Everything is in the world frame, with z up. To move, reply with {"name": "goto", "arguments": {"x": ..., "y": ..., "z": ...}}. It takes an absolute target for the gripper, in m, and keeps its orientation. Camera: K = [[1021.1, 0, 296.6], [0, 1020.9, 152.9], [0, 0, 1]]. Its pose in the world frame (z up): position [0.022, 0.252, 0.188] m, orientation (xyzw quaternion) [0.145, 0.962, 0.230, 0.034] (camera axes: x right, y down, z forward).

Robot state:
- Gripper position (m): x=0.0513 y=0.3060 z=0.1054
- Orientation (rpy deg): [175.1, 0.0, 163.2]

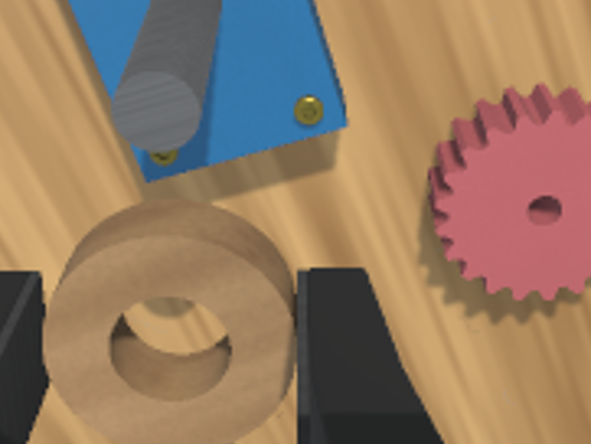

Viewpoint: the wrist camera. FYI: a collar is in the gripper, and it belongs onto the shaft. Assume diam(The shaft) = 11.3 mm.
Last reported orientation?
[175.1, 0.0, 163.2]
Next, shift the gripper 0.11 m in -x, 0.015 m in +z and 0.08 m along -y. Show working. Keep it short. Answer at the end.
Now at x=0.0513 y=0.3060 z=0.1054
Move by x=-0.1100 y=-0.0800 z=0.0150
x: 0.0513 - 0.1100 = -0.0587
y: 0.3060 - 0.0800 = 0.2260
z: 0.1054 + 0.0150 = 0.1204
Answer: {"name": "goto", "arguments": {"x": -0.0587, "y": 0.2260, "z": 0.1204}}
